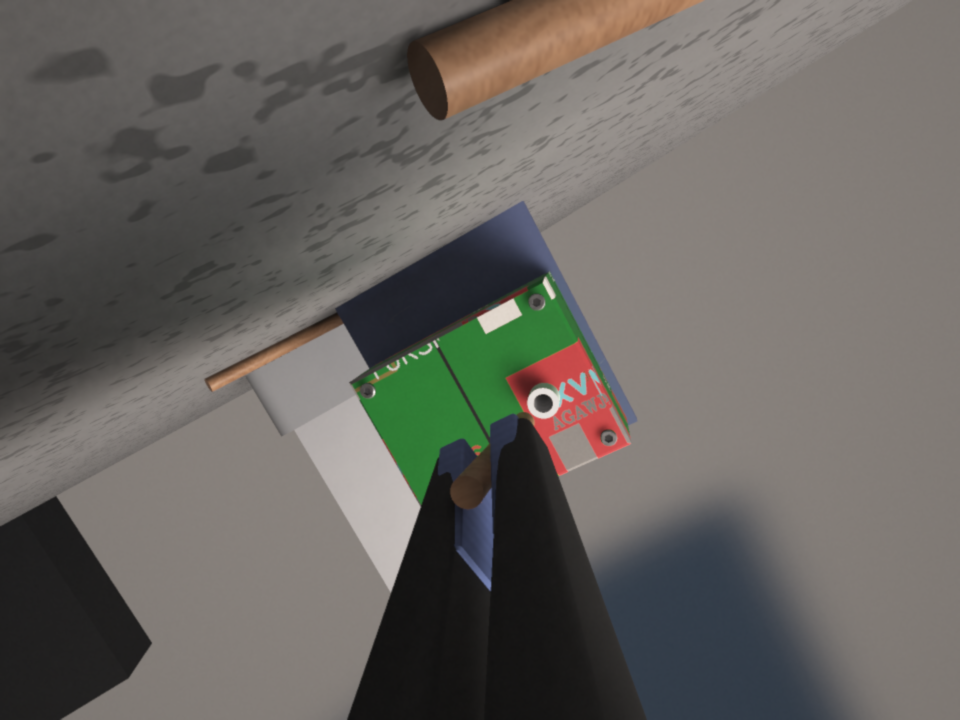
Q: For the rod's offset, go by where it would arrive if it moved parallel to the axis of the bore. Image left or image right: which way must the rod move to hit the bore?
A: Image right
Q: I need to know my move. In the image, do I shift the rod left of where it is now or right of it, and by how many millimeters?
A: Right of it, 3.8 mm
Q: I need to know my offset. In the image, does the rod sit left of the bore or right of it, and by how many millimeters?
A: Left of it, 3.8 mm
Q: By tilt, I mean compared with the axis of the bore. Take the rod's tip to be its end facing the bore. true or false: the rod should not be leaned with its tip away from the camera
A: true
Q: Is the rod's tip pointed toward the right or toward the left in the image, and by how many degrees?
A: Toward the right, 4.7°
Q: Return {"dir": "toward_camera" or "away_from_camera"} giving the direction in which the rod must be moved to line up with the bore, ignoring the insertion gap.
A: {"dir": "away_from_camera"}
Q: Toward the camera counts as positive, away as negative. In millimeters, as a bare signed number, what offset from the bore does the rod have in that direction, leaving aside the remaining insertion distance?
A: 4.2
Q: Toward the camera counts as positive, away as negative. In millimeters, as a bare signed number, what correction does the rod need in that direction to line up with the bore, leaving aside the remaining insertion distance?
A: -4.2
